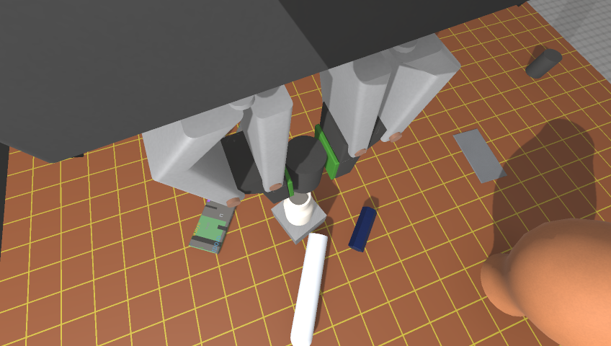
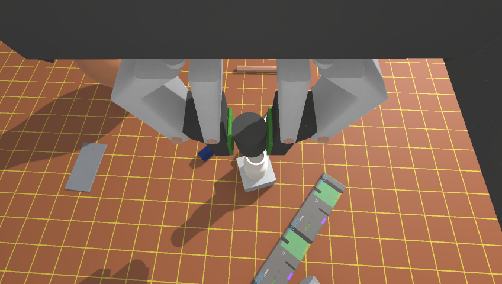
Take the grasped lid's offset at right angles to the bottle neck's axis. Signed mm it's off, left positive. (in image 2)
2.5 mm

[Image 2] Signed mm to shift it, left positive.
-2.5 mm

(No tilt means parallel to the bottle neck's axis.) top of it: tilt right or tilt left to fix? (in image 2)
right

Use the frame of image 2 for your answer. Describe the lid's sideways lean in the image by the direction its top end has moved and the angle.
Left, 2.7°
